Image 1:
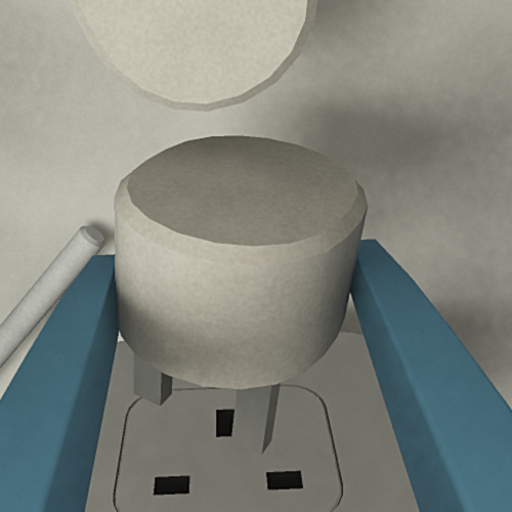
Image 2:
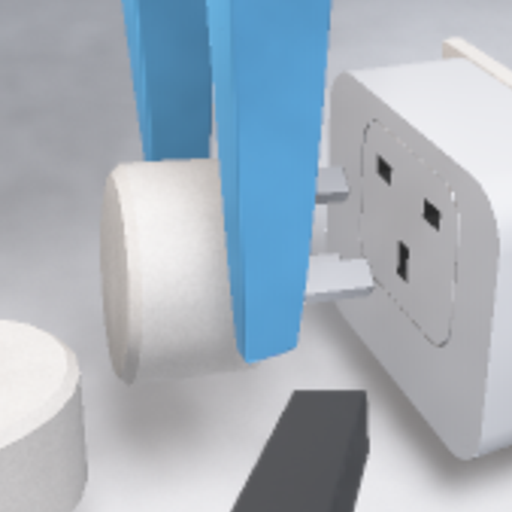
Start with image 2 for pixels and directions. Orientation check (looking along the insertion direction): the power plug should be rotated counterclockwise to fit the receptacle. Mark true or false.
True

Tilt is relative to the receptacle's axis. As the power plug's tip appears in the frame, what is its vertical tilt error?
Tip tilted down

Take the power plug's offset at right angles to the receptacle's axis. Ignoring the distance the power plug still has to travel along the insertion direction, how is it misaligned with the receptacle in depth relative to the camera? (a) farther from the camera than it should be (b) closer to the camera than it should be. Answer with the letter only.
a

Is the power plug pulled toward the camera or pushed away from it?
pushed

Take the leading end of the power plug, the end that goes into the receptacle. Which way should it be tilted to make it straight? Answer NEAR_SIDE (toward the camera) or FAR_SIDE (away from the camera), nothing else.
FAR_SIDE

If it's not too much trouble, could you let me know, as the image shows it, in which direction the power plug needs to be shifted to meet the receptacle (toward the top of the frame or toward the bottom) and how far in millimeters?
Toward the top of the frame, 2 mm
